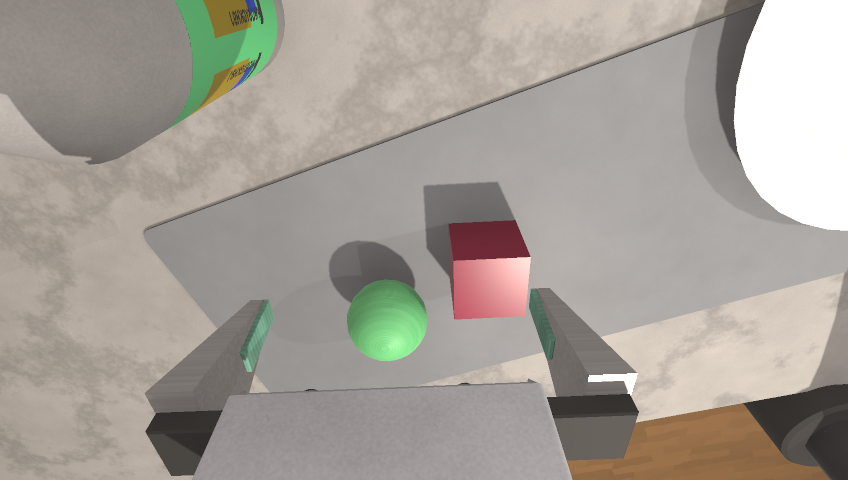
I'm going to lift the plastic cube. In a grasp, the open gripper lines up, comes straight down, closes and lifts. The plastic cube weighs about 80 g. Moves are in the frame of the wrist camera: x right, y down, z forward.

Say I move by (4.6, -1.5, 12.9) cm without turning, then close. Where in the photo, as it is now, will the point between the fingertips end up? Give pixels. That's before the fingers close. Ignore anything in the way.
(481, 250)

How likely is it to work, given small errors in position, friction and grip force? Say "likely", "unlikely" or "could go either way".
likely
